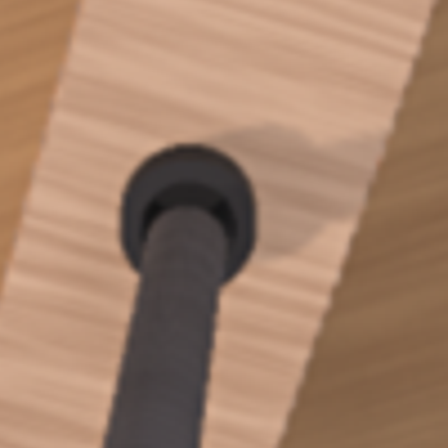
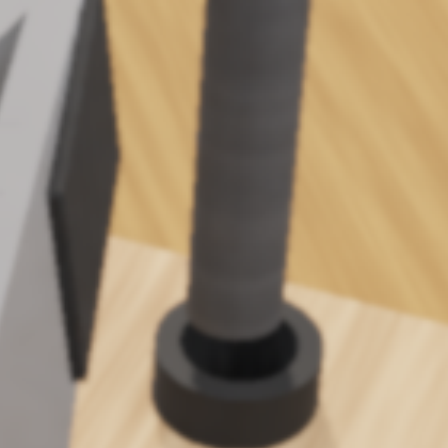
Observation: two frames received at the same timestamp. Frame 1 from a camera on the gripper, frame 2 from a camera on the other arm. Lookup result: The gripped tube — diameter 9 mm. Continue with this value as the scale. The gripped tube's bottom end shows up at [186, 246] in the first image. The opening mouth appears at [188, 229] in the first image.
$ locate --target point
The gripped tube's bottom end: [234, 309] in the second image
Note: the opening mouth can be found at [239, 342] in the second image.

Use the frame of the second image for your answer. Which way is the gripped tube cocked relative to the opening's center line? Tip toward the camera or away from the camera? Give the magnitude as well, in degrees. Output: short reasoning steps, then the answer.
If it were straight, the gripped tube would be seen about 50° from end-on
It's seen about 53° from end-on
Its back end leans 53 - 50 = 3° away from the camera, so its tip points toward the camera
Answer: Toward, 3 degrees
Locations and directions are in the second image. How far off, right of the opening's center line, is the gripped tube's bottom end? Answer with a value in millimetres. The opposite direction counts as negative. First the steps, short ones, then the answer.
Tip at [234, 309], opening at [239, 342]
Gap along the axis ≈ 3.7 mm
Pushed straight in, it lands at [231, 340]
Its miss has a component of 8.0 px left
Scale that way ≈ 10.79 px/mm
Offset = 8.0 / 10.79 = 0.7 mm
Answer: -0.7
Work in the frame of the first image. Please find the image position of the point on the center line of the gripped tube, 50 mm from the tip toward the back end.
[155, 426]
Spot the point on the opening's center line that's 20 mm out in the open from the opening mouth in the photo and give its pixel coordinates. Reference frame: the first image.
[187, 291]
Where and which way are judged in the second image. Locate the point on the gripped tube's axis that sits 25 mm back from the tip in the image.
[252, 76]
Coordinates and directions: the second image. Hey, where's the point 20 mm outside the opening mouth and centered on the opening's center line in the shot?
[253, 168]
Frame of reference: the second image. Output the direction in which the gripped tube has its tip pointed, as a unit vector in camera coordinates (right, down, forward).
[-0.10, 0.84, 0.53]
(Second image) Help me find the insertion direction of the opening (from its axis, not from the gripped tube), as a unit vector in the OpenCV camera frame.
[-0.10, 0.81, 0.57]
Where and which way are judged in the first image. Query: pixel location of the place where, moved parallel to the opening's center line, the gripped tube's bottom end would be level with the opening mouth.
[186, 235]
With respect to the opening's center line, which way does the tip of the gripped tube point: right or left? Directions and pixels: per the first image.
Right
